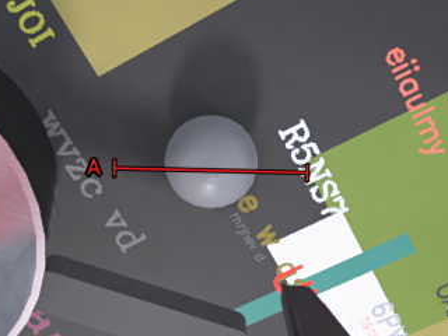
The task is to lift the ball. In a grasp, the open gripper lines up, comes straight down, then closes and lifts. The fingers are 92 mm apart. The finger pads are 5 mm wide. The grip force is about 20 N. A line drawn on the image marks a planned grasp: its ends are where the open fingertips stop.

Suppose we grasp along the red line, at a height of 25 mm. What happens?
It's held firmly, and lifts cleanly.
